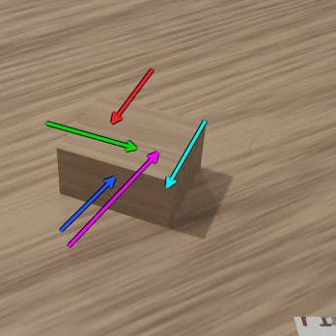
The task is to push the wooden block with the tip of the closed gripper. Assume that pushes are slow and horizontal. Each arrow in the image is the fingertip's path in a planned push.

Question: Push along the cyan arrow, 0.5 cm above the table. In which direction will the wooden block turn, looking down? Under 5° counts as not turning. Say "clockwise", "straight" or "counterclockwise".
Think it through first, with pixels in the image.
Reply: The push goes from (204, 121) to (167, 186).
In the image, it goes mostly down.
The center of mass is at (132, 158). Projected to the push's height, it's at (131, 168).
The push's line passes right of the center of mass.
Pushing down, right of the center of mass, turns it clockwise.
Answer: clockwise
